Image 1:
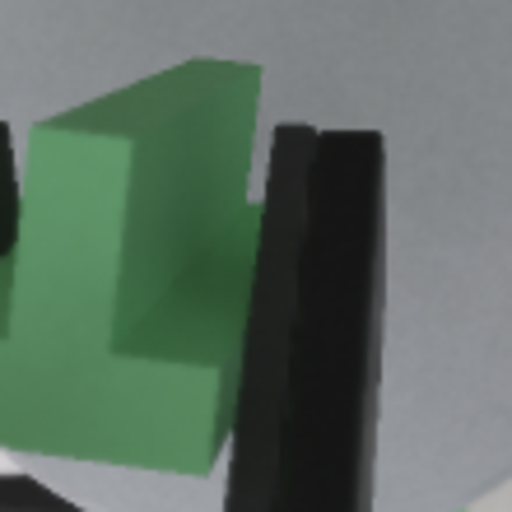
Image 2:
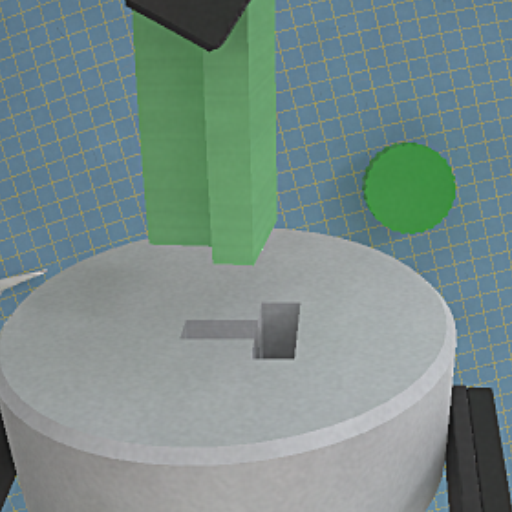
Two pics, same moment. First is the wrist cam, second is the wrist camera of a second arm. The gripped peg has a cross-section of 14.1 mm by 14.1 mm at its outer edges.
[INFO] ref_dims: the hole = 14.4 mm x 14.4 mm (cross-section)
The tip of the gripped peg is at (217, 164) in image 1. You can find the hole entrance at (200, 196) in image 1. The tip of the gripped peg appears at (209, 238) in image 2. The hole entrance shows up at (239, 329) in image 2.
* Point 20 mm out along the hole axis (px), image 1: (160, 232)
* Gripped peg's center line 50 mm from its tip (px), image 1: (87, 275)
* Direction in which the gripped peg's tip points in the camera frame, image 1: [-0.01, -0.15, 0.99]
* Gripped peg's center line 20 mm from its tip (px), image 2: (201, 77)
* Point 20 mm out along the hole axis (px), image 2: (232, 176)
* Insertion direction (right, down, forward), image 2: [-0.04, 0.81, 0.59]
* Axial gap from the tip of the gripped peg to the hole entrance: 11.1 mm
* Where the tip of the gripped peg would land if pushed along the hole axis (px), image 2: (214, 319)
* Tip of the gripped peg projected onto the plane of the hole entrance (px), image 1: (236, 149)
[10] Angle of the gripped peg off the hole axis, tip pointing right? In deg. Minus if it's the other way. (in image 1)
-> 0.0
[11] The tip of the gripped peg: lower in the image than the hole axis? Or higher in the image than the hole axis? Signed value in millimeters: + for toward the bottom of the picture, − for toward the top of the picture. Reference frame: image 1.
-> -3.4
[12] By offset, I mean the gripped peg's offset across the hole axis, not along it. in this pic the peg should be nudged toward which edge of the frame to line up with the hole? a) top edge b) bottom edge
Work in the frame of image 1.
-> b
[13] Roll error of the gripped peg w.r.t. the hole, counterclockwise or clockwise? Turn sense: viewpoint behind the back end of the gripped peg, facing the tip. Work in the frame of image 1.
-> Clockwise
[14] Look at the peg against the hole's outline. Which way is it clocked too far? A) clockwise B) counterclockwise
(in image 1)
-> A
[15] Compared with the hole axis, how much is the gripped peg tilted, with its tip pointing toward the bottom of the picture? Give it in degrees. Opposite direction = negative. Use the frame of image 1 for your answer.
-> 0.0
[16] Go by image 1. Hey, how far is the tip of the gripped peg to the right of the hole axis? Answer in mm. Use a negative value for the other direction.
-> +2.7
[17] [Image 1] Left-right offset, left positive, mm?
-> -2.7 mm
